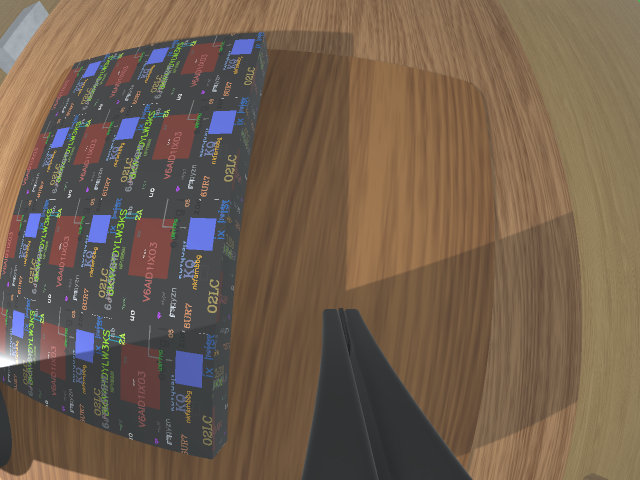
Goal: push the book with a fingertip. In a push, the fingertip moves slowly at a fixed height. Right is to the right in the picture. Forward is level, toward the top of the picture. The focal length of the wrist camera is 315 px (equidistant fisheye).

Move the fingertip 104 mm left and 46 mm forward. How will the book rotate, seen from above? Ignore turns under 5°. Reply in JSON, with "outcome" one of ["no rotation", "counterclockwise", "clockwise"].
{"outcome": "no rotation"}
